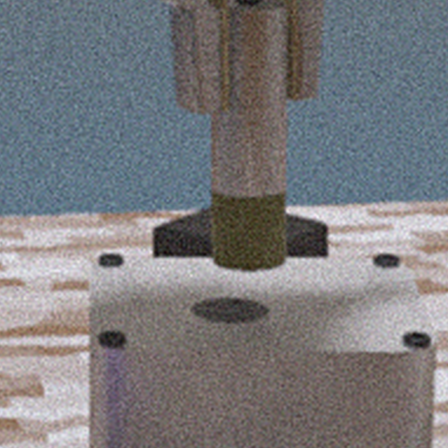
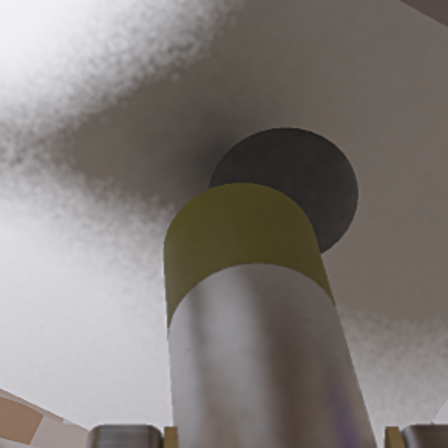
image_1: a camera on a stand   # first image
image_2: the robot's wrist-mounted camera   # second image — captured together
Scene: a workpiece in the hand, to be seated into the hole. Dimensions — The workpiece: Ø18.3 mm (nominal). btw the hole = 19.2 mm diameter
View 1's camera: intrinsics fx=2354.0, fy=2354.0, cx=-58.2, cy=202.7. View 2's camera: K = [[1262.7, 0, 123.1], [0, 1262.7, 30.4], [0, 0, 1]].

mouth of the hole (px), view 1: (229, 310)
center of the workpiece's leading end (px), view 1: (248, 262)
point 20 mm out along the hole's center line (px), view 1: (231, 232)
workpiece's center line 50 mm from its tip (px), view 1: (248, 63)
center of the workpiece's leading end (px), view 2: (239, 250)
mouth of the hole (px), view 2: (282, 197)
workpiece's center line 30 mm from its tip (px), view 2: (266, 403)
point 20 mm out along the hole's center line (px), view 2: (304, 273)
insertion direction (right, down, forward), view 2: [0.00, -0.30, 0.95]
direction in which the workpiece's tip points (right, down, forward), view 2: [0.00, -0.33, 0.94]
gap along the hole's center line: 11.0 mm
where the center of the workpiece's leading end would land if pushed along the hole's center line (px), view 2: (231, 210)
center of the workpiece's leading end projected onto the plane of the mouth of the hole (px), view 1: (248, 304)
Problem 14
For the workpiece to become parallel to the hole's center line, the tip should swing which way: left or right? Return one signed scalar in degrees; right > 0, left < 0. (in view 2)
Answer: -0.4
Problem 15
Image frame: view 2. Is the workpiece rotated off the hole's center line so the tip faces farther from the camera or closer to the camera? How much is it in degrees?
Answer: closer, 1.8 deg
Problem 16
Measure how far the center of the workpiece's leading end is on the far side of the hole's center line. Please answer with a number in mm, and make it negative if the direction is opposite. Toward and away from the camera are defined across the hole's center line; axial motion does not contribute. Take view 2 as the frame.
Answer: 0.2
